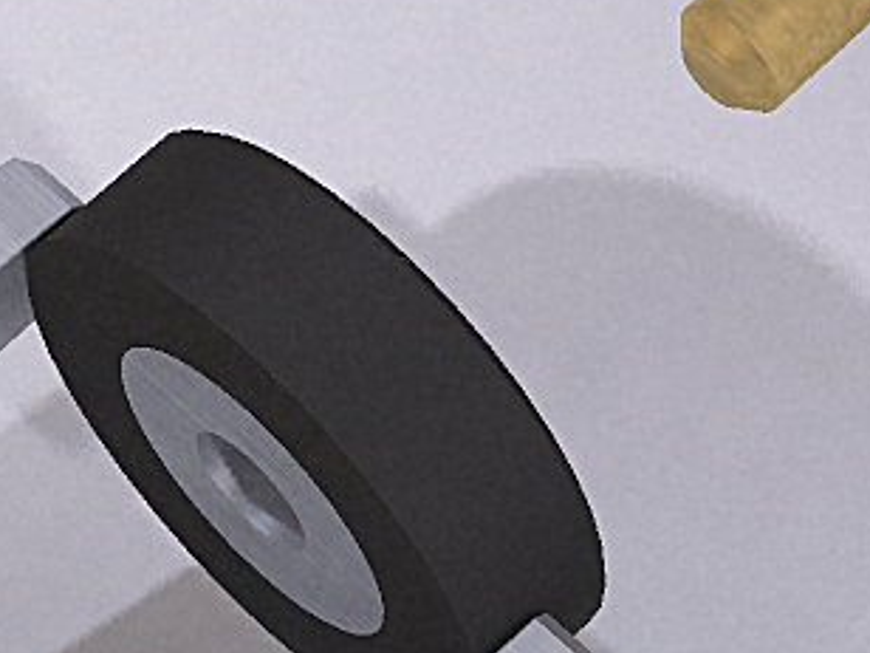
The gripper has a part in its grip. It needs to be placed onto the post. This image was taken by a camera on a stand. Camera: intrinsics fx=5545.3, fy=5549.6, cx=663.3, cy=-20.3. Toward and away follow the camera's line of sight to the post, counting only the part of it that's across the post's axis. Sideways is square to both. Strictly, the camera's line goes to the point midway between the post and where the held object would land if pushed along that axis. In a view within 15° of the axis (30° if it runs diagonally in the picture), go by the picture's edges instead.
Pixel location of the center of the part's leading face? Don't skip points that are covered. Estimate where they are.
[381, 374]
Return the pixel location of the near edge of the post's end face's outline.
[722, 65]
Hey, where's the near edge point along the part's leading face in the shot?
[458, 304]
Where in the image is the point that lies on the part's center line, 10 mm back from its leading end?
[279, 465]
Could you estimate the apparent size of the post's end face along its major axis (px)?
81 px
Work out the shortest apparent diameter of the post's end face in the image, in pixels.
31 px
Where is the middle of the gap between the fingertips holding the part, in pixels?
[313, 431]
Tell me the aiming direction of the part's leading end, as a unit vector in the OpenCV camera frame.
[0.69, -0.61, 0.39]
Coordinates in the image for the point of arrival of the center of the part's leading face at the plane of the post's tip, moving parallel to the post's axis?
[712, 75]
